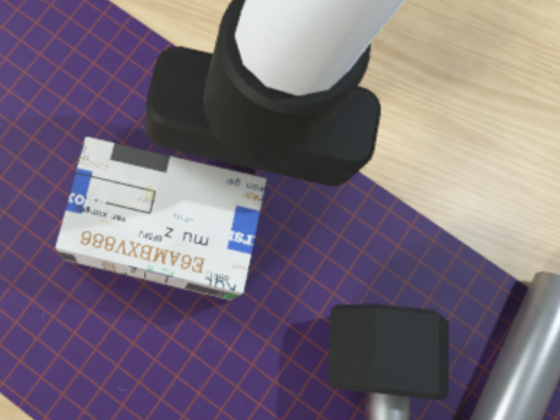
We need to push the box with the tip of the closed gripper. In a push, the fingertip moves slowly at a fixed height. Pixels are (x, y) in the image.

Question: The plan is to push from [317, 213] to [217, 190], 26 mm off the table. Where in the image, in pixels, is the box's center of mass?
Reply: [161, 220]

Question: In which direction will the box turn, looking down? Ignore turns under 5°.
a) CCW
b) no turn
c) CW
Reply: a
